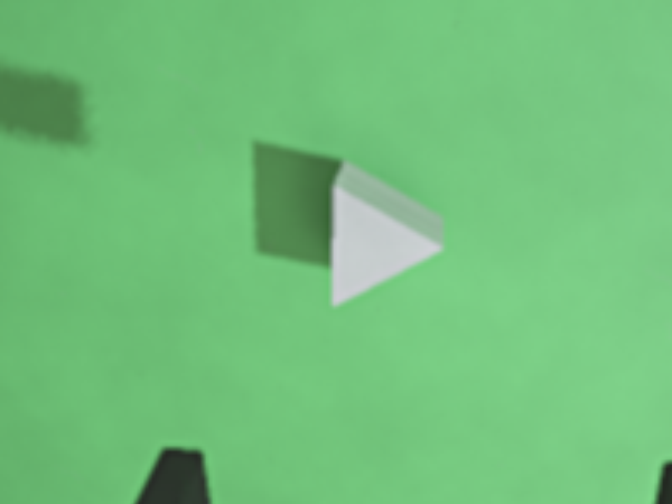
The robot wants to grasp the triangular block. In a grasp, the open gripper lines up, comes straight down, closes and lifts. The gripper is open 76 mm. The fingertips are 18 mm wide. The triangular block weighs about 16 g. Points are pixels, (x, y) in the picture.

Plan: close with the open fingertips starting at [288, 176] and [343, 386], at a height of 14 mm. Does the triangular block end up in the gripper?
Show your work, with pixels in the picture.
Way in: clear.
The fingers overlap it by 14 mm from their tips.
They meet a corner or a slope.
That's too steep for friction to hold.
Answer: No
